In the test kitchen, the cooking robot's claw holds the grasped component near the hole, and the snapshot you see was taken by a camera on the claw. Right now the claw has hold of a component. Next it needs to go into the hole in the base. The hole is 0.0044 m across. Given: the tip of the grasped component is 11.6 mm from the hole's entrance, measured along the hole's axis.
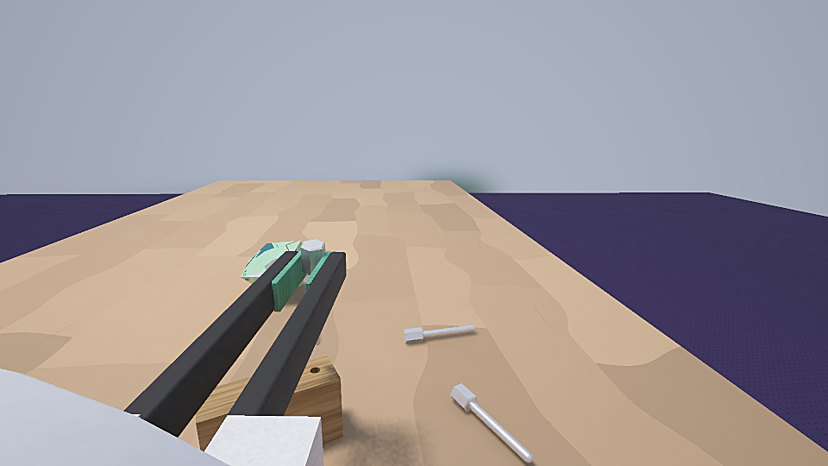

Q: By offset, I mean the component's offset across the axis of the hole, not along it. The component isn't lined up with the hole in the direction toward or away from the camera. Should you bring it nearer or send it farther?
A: Nearer
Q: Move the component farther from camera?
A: No
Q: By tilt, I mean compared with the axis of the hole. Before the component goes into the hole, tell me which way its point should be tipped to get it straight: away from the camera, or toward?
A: Toward
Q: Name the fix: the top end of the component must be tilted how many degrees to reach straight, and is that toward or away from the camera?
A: 10.8 degrees away from the camera
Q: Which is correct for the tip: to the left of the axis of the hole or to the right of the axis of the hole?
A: right
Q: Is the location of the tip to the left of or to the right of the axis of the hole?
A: right
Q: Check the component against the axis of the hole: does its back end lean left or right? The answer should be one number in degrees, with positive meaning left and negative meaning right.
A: -0.6
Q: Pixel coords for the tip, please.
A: (317,344)
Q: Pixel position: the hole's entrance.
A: (315,370)
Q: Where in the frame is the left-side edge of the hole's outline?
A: (310,370)
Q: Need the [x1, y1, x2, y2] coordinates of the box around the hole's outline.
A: [310, 367, 320, 373]
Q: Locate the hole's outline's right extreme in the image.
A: (320,369)
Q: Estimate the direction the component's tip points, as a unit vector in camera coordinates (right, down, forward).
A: [-0.08, 0.90, 0.44]
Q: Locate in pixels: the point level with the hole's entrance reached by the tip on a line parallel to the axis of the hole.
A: (318,367)
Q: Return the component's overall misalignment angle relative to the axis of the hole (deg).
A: 10.8 degrees
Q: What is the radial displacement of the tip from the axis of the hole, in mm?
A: 2.3 mm
